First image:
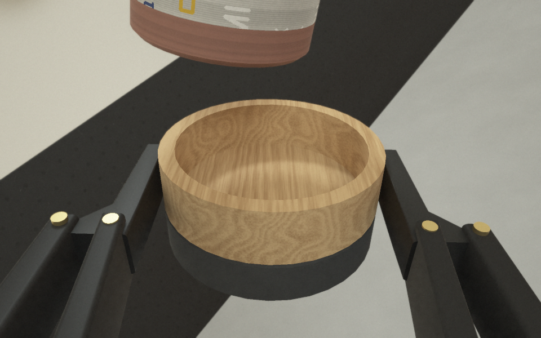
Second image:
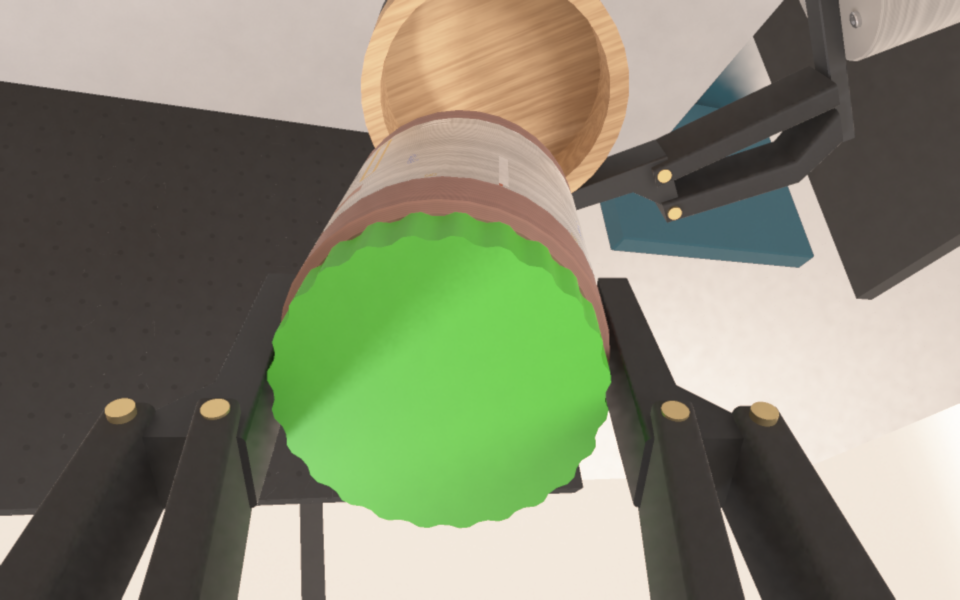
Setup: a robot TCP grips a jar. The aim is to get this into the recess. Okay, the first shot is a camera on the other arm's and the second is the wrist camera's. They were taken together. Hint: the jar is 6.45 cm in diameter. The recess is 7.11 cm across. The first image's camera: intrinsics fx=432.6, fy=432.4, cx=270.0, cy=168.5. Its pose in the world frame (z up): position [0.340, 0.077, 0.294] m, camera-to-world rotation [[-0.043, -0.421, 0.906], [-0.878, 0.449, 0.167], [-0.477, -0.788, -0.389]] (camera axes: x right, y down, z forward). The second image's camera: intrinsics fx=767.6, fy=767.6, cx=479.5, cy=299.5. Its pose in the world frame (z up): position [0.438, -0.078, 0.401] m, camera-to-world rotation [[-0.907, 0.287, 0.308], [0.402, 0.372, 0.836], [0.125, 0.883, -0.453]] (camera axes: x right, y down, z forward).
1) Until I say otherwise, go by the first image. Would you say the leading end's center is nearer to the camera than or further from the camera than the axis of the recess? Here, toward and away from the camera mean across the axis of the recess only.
further
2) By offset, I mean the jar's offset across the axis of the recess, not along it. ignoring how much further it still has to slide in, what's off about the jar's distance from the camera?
it's too far
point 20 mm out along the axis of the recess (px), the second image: (498, 121)
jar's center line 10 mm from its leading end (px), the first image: (225, 8)
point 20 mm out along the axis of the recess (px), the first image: (273, 92)
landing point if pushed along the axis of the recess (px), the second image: (461, 173)
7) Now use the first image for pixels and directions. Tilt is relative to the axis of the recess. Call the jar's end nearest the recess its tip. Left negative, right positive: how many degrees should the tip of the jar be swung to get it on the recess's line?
8°
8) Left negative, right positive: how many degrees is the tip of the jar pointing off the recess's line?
-8°
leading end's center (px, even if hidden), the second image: (462, 220)
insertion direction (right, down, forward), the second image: [-0.03, -0.55, 0.84]
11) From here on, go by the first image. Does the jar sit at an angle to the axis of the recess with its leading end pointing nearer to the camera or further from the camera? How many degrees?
1° further
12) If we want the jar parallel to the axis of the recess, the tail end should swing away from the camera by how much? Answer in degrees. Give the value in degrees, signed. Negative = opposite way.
1
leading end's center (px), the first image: (222, 36)
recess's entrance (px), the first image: (272, 143)
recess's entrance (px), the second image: (495, 98)
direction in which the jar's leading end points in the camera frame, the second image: [0.02, -0.43, 0.90]
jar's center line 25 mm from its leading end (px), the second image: (458, 252)
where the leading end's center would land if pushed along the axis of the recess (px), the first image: (225, 119)
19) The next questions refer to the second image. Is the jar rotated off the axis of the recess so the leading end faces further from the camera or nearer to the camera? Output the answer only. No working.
further
